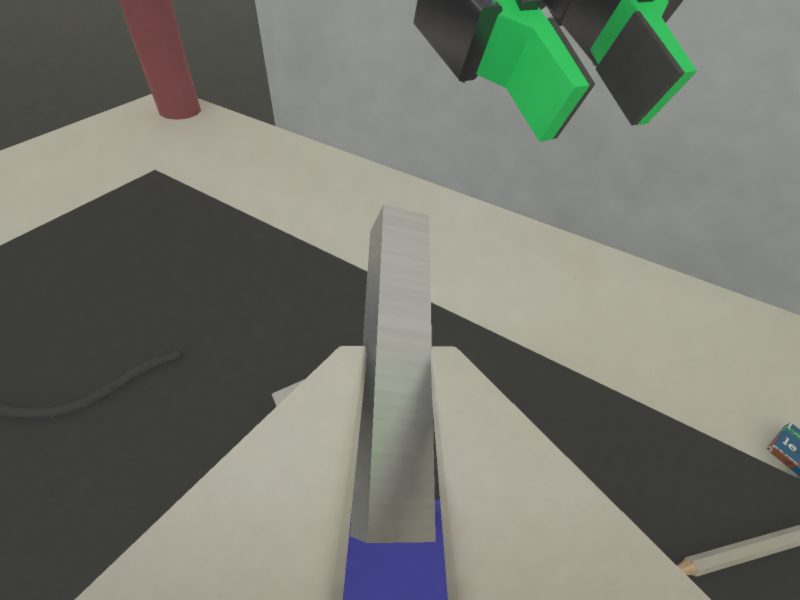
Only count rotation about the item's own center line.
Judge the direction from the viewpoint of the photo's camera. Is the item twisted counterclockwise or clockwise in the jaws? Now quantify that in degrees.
19.6 degrees clockwise

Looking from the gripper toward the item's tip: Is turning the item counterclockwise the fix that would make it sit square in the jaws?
yes
